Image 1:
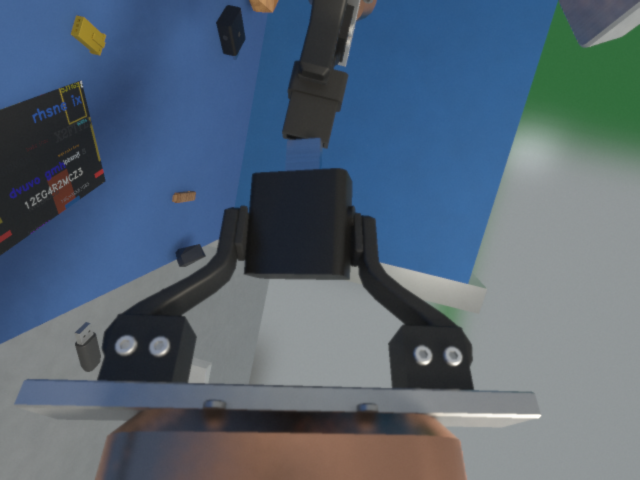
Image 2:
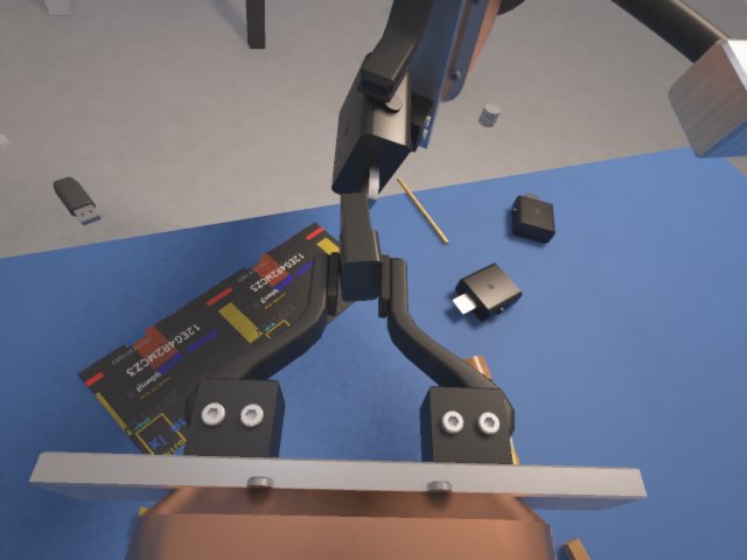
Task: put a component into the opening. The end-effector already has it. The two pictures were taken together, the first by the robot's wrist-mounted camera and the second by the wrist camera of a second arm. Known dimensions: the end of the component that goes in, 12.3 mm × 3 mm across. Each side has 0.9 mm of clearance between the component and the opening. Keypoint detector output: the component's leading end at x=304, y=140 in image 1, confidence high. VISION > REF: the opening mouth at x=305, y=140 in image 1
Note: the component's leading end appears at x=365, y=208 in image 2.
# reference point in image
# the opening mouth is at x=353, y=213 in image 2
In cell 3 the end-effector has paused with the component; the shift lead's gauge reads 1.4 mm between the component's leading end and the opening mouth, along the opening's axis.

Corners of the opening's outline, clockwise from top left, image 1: x=286, y=133, x=324, y=143, x=323, y=146, x=286, y=138
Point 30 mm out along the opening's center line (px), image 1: x=286, y=220
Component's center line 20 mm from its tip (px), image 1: x=301, y=195
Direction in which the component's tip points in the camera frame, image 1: [0.04, -0.98, 0.20]
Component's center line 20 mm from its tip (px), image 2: x=368, y=157
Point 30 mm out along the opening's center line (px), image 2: x=345, y=148
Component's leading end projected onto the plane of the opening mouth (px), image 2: x=366, y=212
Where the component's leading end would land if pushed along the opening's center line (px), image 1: x=305, y=137
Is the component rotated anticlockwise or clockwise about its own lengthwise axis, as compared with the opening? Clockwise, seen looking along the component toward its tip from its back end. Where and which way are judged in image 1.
Anticlockwise
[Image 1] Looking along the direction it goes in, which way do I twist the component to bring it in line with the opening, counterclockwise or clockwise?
Twist it 18.3° clockwise.
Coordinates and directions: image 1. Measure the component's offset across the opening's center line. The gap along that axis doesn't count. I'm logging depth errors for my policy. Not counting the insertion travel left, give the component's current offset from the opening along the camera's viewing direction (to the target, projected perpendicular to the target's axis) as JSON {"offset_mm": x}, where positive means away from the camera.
{"offset_mm": -4.1}
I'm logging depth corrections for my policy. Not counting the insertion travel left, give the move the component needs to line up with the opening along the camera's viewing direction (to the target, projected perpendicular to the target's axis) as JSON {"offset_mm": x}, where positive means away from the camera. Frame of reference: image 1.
{"offset_mm": 4.1}
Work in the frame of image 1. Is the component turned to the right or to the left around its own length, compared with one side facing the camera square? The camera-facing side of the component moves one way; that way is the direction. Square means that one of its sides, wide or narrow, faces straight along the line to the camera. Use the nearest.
Left
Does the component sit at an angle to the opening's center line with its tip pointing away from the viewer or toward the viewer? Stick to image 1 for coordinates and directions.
Away
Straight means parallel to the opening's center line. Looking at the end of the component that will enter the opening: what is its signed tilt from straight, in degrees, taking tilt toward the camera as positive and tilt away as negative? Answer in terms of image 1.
-9.2°
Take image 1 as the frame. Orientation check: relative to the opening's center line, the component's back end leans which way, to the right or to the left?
Right
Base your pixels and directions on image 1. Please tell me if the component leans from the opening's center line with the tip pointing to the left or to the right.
Left
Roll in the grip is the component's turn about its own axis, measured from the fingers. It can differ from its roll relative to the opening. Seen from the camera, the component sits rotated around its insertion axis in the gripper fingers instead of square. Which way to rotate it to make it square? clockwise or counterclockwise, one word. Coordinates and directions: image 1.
clockwise
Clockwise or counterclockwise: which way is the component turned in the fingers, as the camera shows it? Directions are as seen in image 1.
counterclockwise
